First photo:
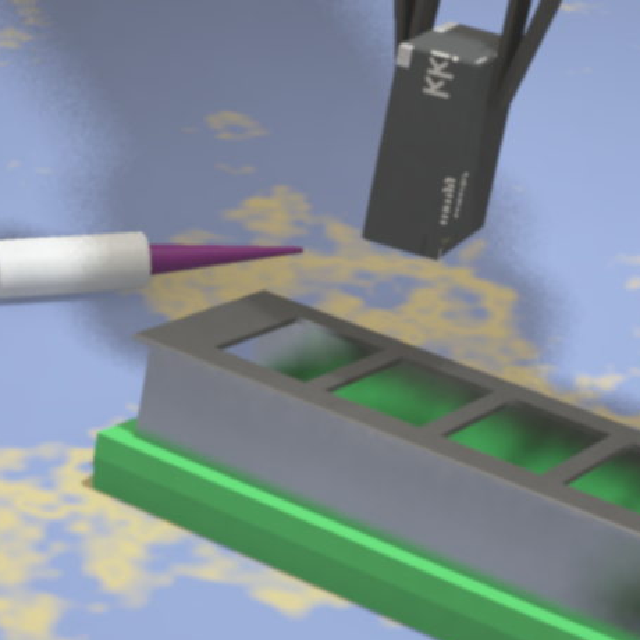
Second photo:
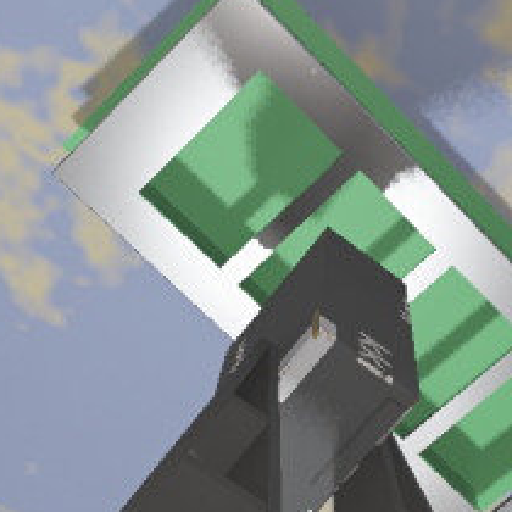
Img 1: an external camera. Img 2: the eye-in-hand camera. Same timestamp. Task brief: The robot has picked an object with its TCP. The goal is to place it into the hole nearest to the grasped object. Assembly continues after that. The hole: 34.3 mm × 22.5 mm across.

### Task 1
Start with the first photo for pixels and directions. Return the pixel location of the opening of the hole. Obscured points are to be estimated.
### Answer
(411, 390)
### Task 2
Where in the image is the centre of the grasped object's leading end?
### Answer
(423, 234)
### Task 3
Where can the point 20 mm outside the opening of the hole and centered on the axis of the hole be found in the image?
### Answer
(432, 299)
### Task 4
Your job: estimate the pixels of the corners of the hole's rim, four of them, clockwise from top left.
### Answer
(323, 389), (403, 356), (495, 391), (419, 427)
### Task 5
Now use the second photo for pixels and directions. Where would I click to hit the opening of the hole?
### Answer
(336, 267)
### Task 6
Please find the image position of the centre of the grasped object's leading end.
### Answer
(315, 315)
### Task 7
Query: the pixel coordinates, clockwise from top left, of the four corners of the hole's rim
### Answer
(235, 285), (359, 169), (437, 249), (314, 358)
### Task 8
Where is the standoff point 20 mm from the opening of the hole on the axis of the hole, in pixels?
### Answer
(336, 305)
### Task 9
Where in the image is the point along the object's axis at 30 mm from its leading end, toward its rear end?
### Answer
(306, 404)
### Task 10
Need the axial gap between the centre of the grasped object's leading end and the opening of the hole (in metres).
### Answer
0.0324 m
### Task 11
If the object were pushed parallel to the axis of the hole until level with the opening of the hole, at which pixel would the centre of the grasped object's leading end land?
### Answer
(317, 251)
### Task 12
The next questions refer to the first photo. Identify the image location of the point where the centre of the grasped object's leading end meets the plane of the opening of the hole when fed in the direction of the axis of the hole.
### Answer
(389, 382)
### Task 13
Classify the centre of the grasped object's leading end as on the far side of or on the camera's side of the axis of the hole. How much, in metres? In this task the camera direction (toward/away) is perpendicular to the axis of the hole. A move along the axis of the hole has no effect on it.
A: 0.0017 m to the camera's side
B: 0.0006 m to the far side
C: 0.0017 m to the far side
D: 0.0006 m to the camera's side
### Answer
C
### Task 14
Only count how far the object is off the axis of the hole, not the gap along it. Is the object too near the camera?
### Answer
No
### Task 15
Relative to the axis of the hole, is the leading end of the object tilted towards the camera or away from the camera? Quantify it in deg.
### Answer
Away, 2°
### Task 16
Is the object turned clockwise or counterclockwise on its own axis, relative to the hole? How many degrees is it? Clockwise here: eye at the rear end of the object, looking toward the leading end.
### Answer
Counterclockwise, 9°
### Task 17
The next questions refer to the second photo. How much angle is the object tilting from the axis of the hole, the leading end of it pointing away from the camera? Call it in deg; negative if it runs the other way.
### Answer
-1
